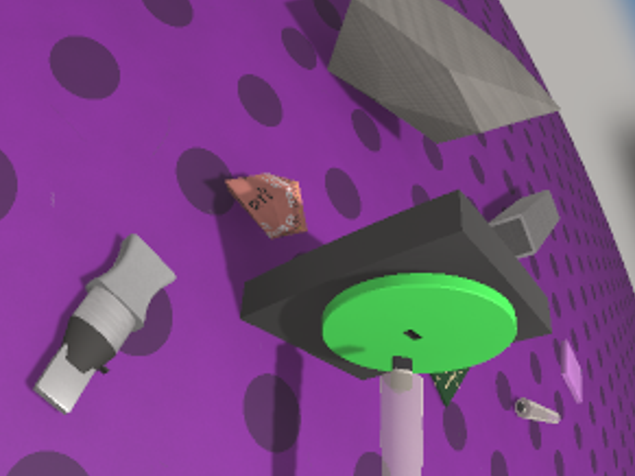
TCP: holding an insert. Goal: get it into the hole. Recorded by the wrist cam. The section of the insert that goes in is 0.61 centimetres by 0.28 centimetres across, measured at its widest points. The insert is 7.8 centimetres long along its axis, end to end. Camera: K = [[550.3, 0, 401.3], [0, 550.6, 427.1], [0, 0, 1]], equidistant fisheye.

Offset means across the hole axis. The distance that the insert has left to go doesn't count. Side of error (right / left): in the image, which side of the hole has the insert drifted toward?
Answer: Left
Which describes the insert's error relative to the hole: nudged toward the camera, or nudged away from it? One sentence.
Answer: It's nudged away from the camera.
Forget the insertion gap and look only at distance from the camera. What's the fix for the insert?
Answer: Move it toward the camera.
